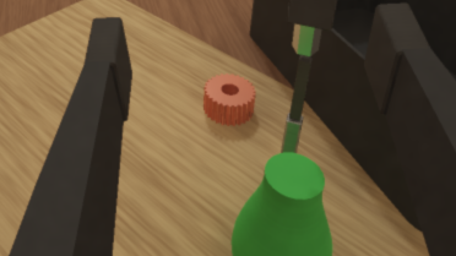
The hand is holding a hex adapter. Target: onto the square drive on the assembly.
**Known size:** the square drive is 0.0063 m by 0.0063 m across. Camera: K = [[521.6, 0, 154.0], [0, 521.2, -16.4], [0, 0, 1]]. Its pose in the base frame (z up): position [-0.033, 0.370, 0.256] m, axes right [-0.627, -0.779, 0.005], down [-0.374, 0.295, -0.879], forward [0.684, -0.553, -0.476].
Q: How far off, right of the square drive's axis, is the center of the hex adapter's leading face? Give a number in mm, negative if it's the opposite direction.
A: -1.2
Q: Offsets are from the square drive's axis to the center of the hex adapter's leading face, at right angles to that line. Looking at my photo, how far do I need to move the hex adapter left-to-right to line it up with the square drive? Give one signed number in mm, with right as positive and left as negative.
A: +1.2 mm
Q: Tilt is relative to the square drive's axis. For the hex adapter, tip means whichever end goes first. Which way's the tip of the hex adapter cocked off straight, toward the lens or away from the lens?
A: Away
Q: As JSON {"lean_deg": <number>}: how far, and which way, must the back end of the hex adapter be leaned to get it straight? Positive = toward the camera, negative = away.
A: {"lean_deg": -16}
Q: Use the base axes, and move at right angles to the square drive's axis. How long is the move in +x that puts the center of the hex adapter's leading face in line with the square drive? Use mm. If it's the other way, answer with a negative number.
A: -1.1
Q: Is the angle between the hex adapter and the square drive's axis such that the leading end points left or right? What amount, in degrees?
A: right, 2°
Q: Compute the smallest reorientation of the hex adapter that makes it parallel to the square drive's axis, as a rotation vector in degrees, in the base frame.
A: [14, 7, 0]
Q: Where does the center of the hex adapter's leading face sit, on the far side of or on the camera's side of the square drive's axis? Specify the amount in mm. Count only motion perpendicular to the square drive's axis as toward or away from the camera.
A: far side, 0.1 mm
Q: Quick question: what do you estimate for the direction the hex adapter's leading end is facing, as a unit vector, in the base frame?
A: [0.06, -0.15, -0.99]
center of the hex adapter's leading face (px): [305, 48]
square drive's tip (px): [306, 56]
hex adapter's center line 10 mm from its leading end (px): [307, 34]
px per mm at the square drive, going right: 2.0
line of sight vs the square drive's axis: 62°
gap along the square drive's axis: 4.9 mm
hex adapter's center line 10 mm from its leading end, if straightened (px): [308, 31]
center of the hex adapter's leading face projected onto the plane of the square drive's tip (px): [303, 56]
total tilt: 16°
